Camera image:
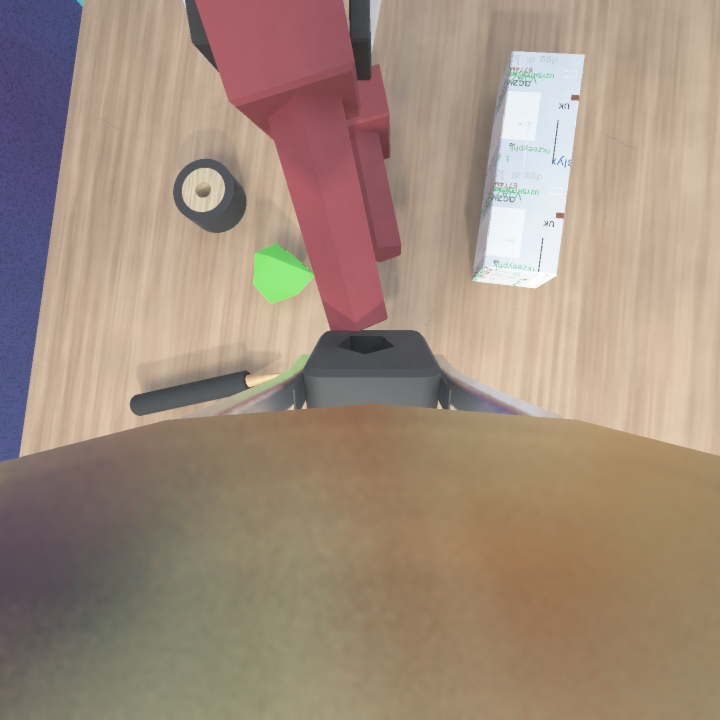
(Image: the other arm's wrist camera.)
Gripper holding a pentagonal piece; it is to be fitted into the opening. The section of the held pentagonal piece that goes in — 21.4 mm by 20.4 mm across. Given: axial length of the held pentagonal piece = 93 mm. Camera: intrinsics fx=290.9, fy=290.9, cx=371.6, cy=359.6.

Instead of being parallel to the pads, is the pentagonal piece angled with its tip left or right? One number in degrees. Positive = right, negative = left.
+13
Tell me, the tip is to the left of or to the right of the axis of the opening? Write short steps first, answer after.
Tip at (359, 322), opening at (365, 343)
Gap along the axis ≈ 8.0 mm
Pushed straight in, it lands at (360, 343)
Its miss has a component of 5.5 px left
Scale that way ≈ 2.61 px/mm
Offset = 5.5 / 2.61 = 2.1 mm
Answer: Left
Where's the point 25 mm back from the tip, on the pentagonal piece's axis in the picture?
(342, 253)
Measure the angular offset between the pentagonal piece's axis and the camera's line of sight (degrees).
75
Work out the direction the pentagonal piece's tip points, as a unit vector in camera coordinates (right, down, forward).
[0.22, 0.89, 0.39]
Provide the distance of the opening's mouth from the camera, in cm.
11.1 cm
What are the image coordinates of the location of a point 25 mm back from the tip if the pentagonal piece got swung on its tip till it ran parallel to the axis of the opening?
(358, 251)
